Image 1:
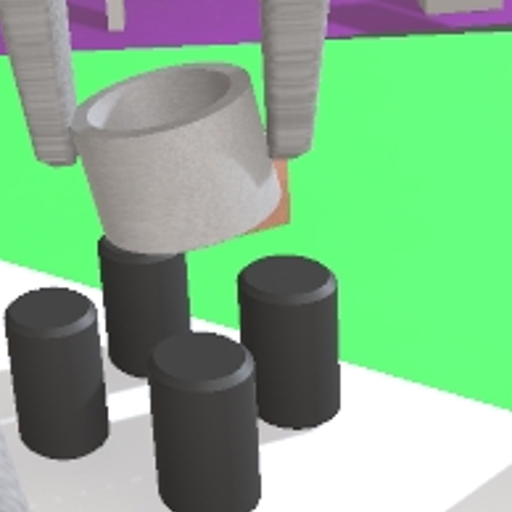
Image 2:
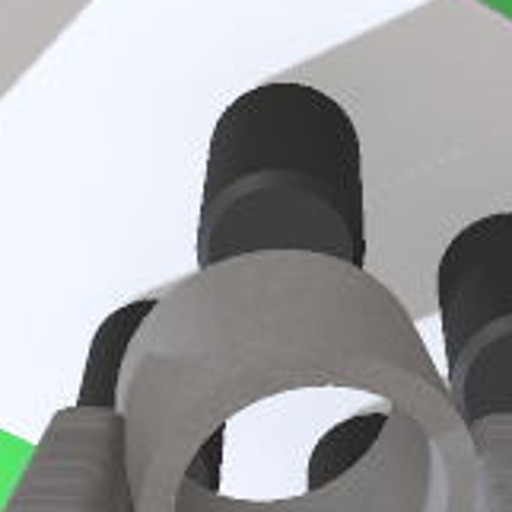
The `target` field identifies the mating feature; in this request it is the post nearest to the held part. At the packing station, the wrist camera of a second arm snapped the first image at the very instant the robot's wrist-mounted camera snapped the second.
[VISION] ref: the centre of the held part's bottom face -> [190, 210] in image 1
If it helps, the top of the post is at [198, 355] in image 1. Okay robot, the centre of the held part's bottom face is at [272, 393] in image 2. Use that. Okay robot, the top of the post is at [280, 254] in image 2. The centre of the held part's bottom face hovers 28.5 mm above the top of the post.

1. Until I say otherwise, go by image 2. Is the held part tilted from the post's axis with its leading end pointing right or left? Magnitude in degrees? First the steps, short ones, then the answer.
Leading end at [272, 393]
20 mm back along its center line: [308, 499]
If it were straight, that would be at [268, 500]
The difference has a component of 40.8 px right
At about 11.19 px/mm, that's 40.8 / 11.19 = 3.6 mm
Its rear end leans asin(3.6 / 20) = 10° that way, so its leading end points left
Final answer: left, 10°
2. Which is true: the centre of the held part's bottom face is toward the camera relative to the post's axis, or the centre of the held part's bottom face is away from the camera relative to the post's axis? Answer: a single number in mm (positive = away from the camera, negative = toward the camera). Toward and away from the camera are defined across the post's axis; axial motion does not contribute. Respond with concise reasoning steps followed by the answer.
Image 2: leading end at [272, 393], post at [280, 254]
Image 1: leading end at [190, 210], post at [198, 355]
Let g be the gap along the axis, d the offset away from image 2's camera, and s the offset to the right in image 2
s ≈ -0.2 mm
In image 2 it looks 13.5 mm out along the axis: 0.41 g + 0.91 d = 13.5
In image 1 it looks 24.9 mm out along the axis: 0.84 g + 0.55 d + 0.05 s = 24.9
Solving: g = 28.3 mm, d = 2.1 mm
Final answer: +2.1
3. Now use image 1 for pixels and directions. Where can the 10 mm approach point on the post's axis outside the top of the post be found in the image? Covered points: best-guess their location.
[195, 307]
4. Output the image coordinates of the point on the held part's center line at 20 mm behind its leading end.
[160, 107]
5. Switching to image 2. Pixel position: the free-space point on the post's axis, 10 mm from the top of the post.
[278, 293]
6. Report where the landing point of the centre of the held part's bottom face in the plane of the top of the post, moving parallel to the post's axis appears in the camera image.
[278, 271]
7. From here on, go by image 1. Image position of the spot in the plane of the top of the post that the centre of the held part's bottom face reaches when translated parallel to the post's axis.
[200, 348]
